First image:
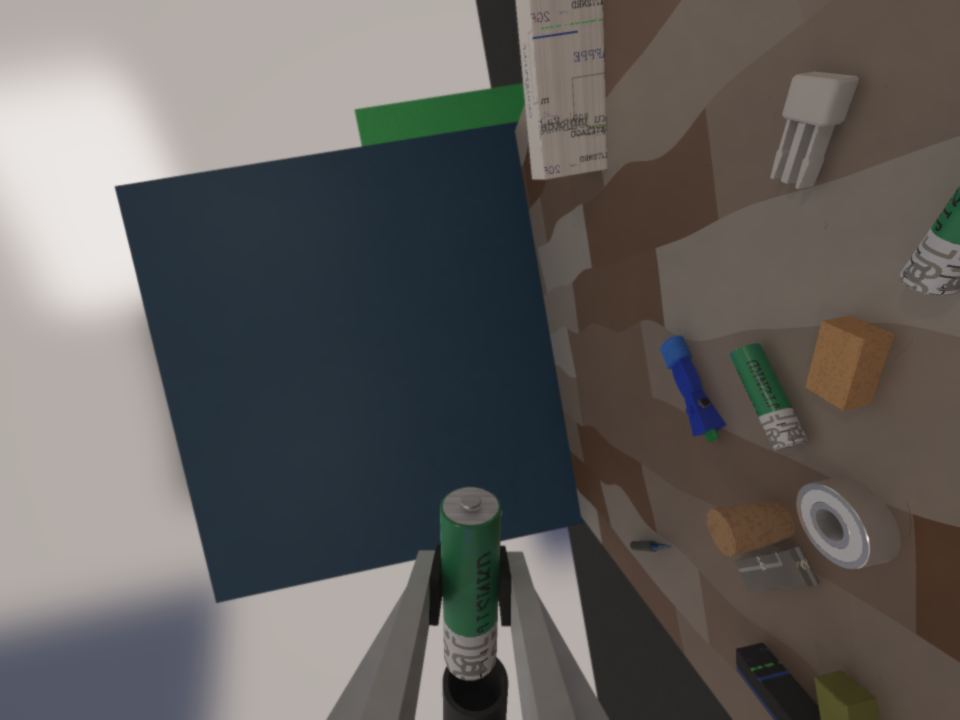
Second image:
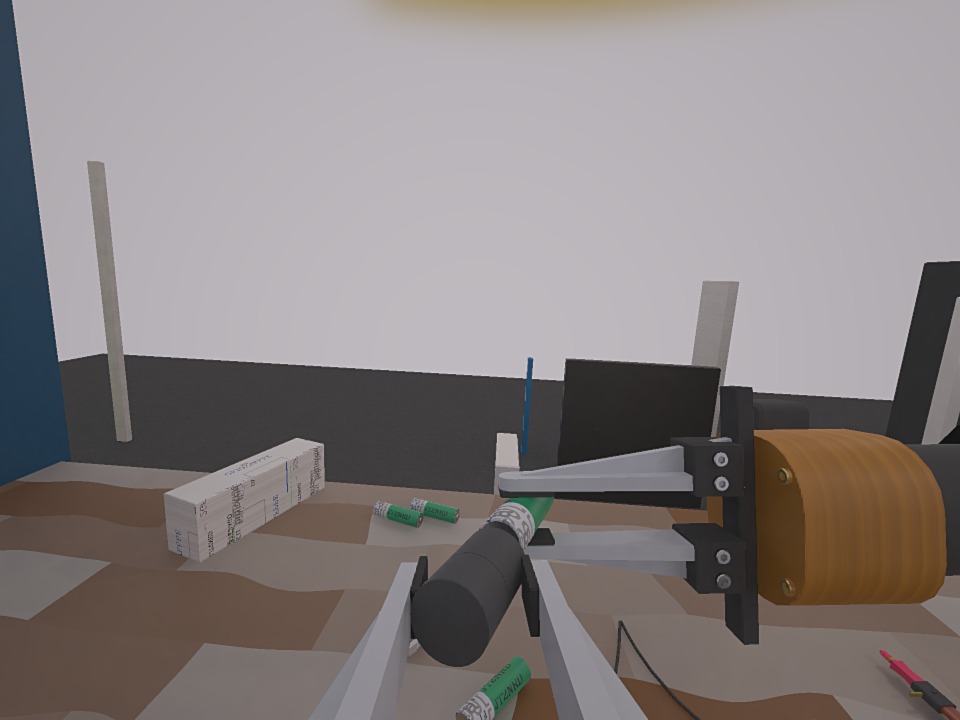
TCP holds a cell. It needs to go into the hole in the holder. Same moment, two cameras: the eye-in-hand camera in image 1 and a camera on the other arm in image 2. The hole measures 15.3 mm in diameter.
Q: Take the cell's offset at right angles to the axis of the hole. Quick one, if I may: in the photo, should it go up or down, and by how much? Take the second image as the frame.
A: Down, 1.5 mm

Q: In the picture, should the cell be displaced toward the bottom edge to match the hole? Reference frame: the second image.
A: Yes

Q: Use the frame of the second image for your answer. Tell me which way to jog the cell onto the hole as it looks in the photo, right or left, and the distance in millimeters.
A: Right, 1.5 millimeters

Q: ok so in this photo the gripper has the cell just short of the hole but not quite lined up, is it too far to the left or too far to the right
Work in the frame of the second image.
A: too far to the left
